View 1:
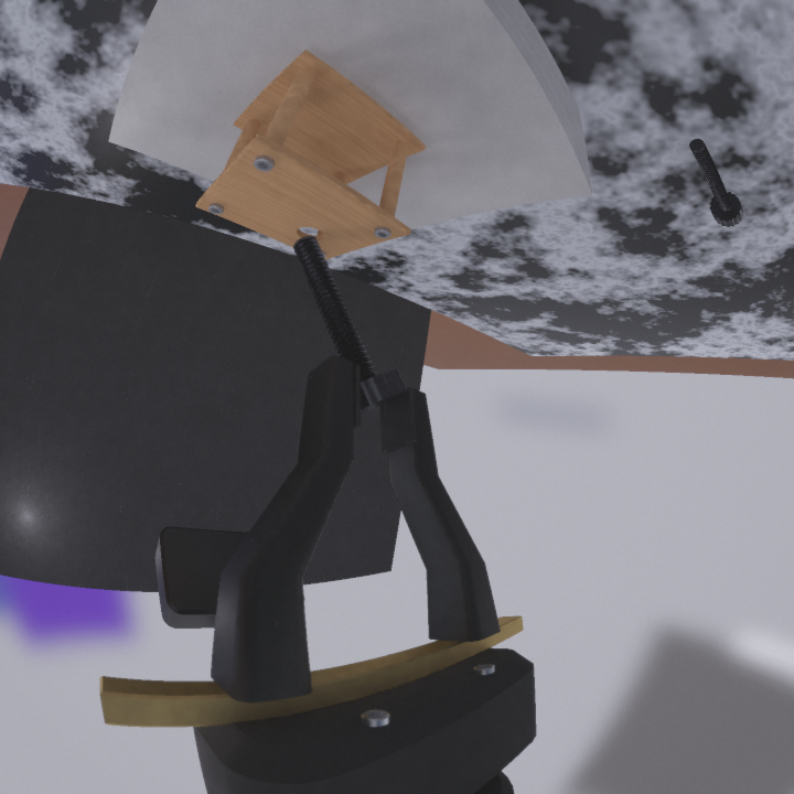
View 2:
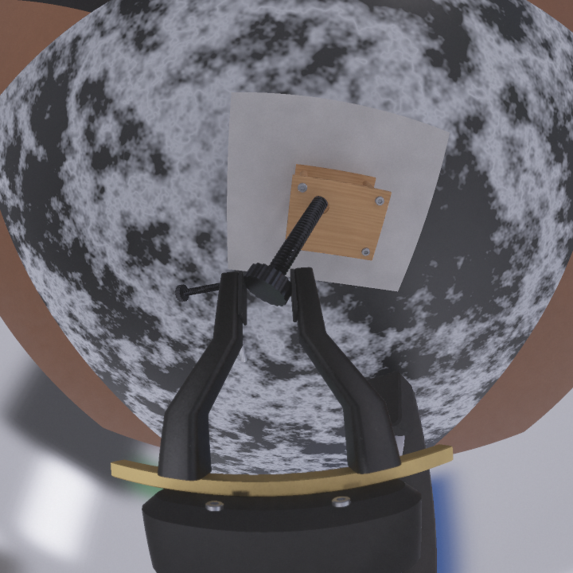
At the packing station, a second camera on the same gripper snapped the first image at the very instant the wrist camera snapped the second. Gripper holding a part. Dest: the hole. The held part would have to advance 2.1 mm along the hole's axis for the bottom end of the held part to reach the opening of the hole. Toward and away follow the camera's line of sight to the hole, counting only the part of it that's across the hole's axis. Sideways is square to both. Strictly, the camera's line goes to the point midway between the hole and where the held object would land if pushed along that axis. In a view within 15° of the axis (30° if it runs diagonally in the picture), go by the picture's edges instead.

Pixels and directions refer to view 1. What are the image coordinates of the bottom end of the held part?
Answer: (304, 242)
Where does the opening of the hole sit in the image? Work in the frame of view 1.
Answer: (310, 234)
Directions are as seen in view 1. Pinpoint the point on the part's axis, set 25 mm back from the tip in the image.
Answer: (333, 309)
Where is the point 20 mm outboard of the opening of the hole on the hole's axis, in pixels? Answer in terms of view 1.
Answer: (295, 293)
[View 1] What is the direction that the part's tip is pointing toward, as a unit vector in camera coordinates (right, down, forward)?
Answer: [-0.42, -0.91, 0.05]
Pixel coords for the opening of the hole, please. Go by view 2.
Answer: (320, 206)
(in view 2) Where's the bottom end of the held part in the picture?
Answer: (320, 201)
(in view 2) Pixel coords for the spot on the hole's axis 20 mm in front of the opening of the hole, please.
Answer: (322, 220)
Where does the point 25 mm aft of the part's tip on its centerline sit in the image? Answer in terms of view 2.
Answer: (298, 236)
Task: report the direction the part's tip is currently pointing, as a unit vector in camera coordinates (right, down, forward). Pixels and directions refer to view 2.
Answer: [0.46, -0.79, 0.42]
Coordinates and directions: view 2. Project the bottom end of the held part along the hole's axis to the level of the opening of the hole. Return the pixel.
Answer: (320, 200)
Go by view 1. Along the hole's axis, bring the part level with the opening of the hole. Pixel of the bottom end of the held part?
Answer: (306, 237)
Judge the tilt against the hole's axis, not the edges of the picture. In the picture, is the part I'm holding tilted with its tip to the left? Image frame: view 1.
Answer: Yes
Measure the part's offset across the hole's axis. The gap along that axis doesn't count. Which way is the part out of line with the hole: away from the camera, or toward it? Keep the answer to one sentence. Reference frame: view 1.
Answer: It is out of line away from the camera.
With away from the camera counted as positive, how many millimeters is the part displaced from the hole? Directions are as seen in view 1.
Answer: 2.8 mm
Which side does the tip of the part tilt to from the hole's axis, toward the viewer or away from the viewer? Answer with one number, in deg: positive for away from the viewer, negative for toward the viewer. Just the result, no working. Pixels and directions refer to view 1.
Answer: 13
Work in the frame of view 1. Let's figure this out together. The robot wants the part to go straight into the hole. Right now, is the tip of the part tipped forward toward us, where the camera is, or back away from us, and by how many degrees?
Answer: Back away from us, 13 degrees.
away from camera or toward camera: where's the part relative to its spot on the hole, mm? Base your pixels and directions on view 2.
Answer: toward camera, 3.0 mm
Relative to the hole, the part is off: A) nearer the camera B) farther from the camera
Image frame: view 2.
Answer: A
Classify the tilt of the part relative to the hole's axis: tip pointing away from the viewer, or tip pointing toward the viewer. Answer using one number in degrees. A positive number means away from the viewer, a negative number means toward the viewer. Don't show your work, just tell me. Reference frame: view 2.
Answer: -20
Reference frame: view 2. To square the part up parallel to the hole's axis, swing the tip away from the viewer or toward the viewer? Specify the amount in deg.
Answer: 20 deg away
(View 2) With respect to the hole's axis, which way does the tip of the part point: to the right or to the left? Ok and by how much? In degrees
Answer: 27 deg right
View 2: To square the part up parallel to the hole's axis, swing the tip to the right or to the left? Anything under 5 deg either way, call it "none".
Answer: Left
